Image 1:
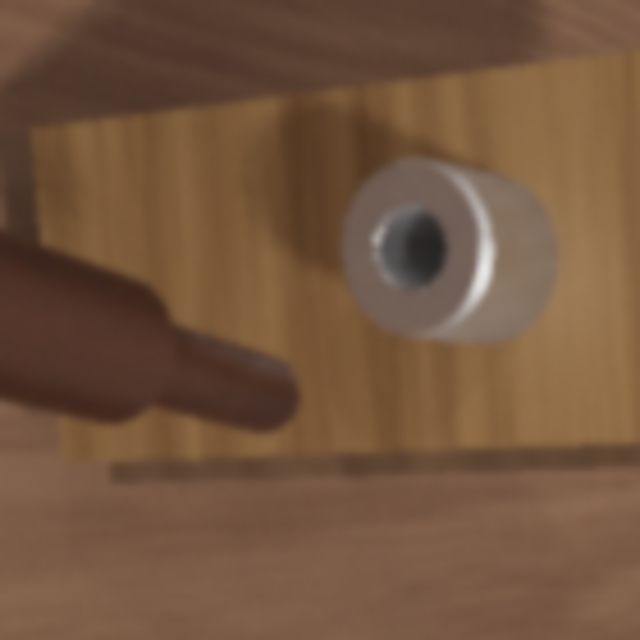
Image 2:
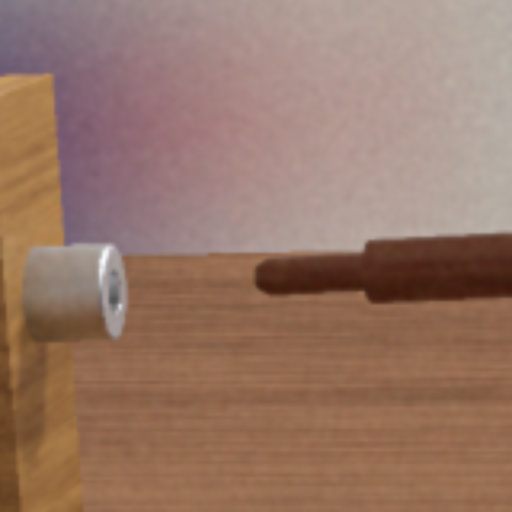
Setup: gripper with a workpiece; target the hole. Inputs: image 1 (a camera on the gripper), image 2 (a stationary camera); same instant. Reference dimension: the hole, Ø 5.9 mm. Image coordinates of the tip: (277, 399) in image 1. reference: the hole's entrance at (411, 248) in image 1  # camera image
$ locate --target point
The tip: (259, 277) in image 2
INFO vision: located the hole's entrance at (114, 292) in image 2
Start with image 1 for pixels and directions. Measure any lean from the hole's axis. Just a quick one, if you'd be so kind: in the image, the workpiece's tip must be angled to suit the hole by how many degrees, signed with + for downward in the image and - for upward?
-9.8°

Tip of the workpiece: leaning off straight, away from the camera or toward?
Away

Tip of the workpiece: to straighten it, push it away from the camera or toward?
Toward

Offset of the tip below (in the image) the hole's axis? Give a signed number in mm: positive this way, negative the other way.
10.8

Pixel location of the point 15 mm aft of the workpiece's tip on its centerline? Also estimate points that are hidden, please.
(127, 354)

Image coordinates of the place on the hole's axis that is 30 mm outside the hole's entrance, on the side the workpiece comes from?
(129, 208)

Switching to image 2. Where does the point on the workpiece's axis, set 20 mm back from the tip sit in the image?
(398, 270)

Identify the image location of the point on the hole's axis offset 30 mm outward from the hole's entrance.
(336, 288)

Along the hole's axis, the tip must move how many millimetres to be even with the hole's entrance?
17.2 mm

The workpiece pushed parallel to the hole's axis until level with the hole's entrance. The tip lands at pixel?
(135, 280)

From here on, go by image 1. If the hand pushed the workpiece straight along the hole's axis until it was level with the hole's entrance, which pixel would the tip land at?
(419, 399)

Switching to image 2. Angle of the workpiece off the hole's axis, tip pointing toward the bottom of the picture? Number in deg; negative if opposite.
1.4
